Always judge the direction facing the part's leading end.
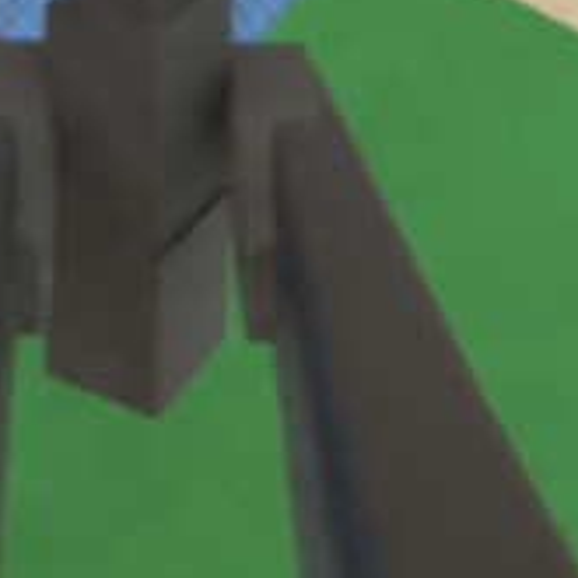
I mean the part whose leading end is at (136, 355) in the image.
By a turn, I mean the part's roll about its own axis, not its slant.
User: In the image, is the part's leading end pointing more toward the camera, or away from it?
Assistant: Away
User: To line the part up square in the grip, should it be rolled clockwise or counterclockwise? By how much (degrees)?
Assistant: Clockwise, 30.1 degrees
